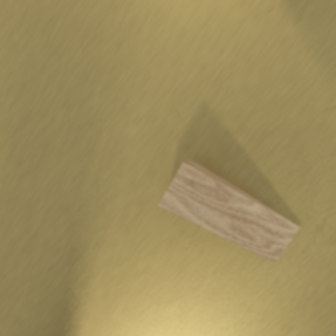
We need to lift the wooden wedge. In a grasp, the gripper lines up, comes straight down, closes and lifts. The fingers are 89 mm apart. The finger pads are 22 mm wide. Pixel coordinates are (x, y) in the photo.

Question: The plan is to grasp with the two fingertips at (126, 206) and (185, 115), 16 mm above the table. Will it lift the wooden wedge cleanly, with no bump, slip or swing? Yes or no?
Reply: No
